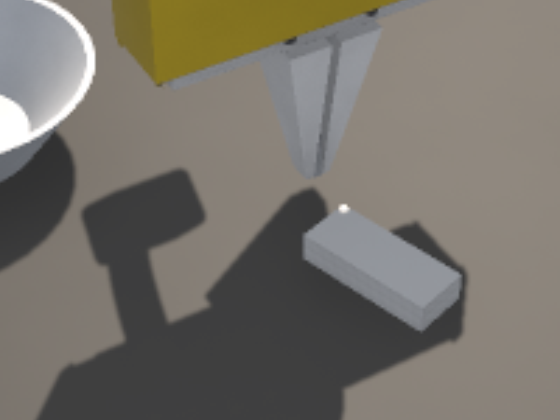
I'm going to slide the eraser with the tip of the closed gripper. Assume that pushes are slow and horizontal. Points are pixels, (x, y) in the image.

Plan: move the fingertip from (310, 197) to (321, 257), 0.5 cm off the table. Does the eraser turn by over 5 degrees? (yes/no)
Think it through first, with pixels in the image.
In the image, it goes mostly down.
The center of mass is at (380, 266).
The push's line passes left of the center of mass.
Pushing down, left of the center of mass, turns it counterclockwise.
Answer: yes
